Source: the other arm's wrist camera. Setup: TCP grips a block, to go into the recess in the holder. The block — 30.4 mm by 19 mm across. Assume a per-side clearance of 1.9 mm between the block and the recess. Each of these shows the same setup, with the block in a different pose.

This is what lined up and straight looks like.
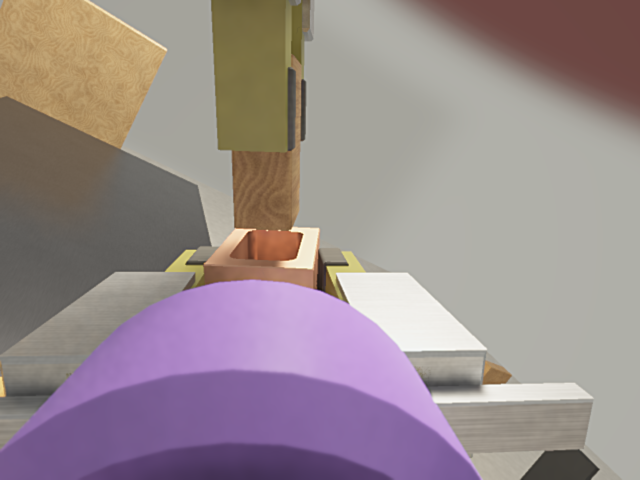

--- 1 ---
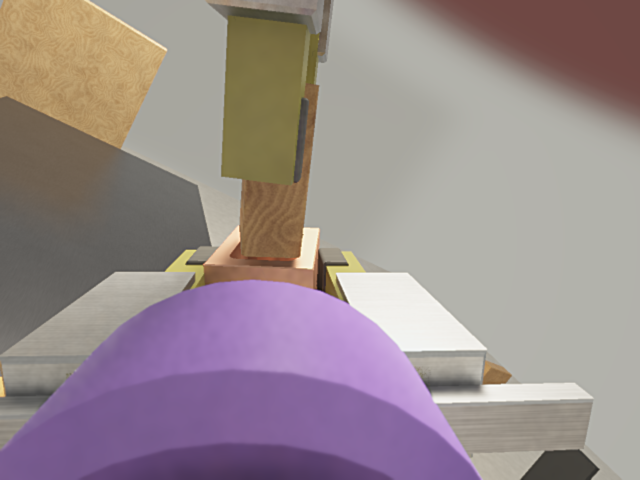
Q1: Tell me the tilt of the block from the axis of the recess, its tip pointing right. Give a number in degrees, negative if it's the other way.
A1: -5

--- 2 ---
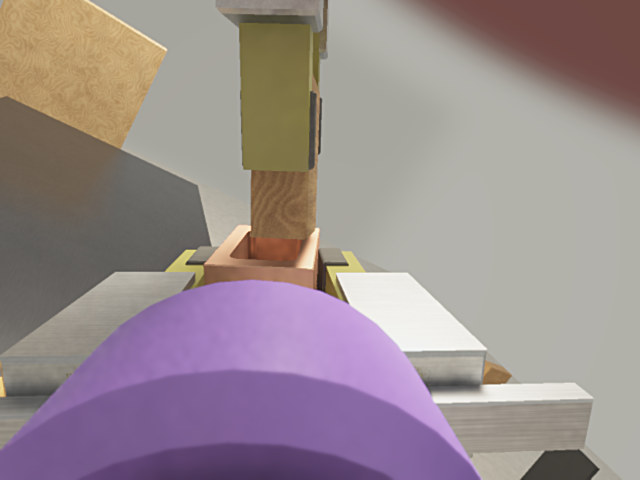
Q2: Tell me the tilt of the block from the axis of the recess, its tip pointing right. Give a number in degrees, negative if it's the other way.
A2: -1
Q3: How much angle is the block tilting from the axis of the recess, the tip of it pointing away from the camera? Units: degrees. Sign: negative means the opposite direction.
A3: -10

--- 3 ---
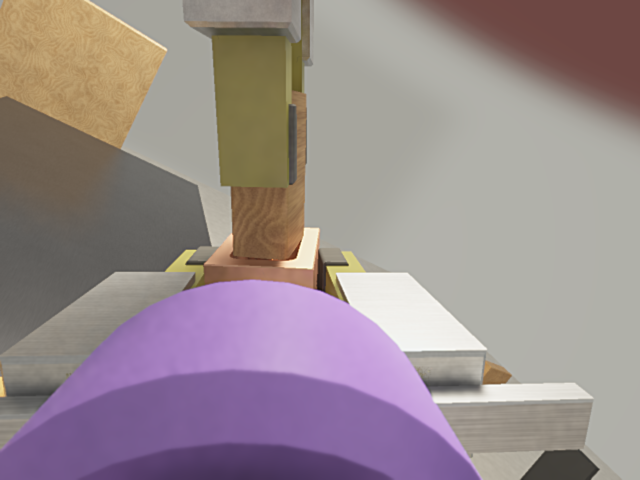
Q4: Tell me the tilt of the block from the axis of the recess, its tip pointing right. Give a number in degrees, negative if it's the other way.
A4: 0
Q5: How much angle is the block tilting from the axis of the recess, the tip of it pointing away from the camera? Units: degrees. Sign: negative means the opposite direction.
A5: 0

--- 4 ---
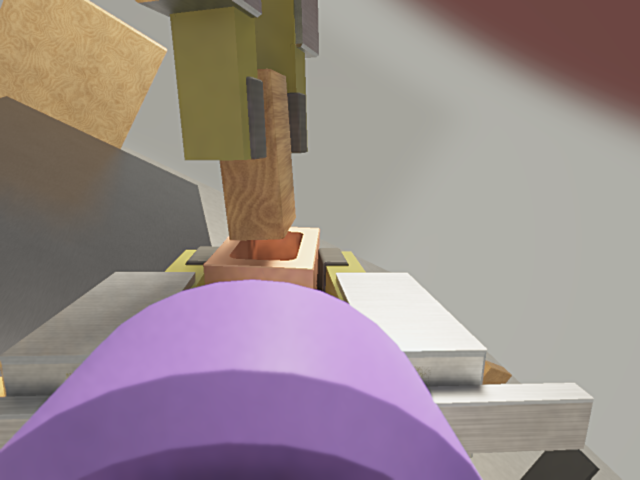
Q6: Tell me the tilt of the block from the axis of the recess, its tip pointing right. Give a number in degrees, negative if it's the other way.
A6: 5
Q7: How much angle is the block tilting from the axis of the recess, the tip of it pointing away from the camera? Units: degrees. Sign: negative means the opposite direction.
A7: -1

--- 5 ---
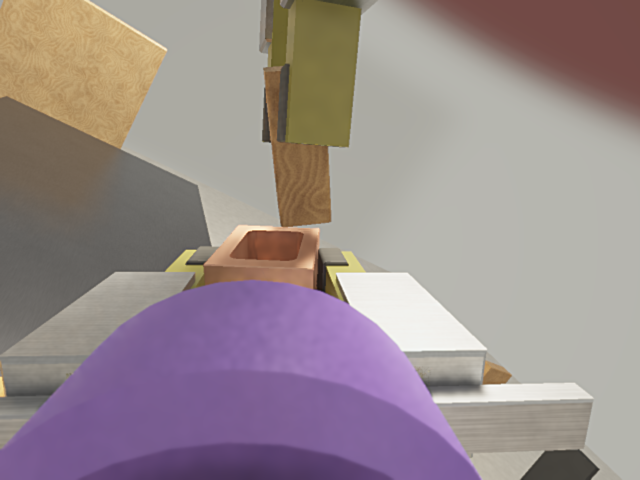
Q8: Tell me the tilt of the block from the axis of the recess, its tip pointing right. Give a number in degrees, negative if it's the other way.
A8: 5
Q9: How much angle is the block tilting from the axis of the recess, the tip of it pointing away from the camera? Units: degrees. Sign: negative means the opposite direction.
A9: 8

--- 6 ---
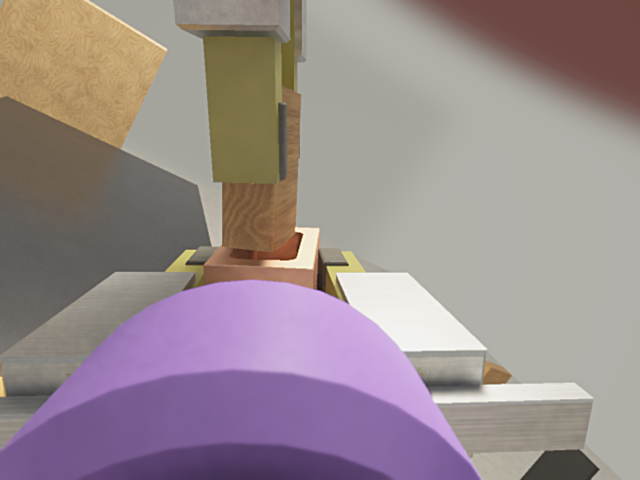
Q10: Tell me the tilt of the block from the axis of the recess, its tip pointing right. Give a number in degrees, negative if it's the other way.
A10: -2
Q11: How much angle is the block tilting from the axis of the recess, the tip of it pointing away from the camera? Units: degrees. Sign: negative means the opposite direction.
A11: -3

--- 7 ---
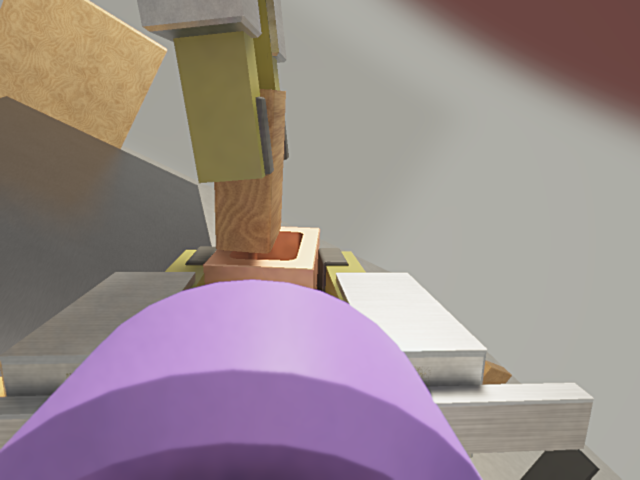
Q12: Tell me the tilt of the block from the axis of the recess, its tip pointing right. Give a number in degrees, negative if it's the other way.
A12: -2
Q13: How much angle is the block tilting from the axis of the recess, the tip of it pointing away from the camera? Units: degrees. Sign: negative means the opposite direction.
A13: 2
